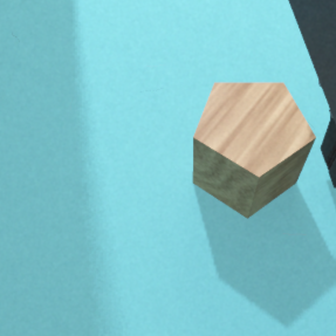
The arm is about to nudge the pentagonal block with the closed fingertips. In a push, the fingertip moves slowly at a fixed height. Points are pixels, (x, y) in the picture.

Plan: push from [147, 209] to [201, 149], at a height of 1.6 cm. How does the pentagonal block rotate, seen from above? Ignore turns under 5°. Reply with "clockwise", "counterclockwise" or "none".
clockwise
